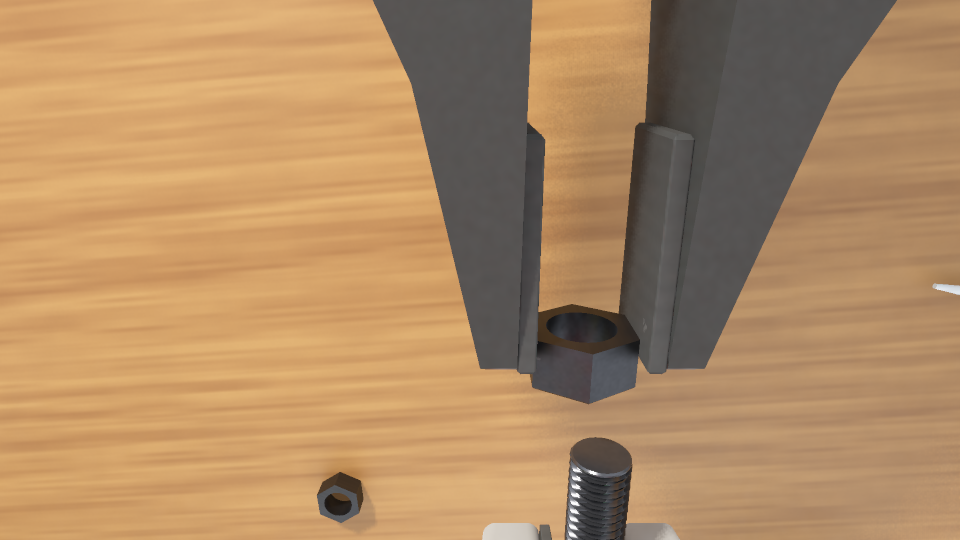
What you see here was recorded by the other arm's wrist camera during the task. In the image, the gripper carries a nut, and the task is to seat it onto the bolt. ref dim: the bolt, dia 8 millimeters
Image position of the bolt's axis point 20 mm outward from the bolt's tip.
[613, 310]
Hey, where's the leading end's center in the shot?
[578, 374]
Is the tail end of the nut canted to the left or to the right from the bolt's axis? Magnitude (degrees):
0°
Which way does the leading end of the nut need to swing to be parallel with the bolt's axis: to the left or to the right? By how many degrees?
0°
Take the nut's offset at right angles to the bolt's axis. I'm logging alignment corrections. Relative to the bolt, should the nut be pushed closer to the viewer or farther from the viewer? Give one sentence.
It should be pushed closer to the viewer.
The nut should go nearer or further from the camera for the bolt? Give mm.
Nearer, 4.2 mm.
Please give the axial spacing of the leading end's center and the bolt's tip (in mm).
8.8 mm
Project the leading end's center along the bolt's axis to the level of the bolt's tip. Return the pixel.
[574, 431]
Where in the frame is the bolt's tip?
[601, 454]
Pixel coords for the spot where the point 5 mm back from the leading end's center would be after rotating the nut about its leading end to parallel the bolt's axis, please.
[580, 339]
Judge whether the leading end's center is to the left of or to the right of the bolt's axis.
left
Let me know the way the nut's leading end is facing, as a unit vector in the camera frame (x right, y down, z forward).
[0.00, 0.95, 0.32]
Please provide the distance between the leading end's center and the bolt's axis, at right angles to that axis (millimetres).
5.5 mm
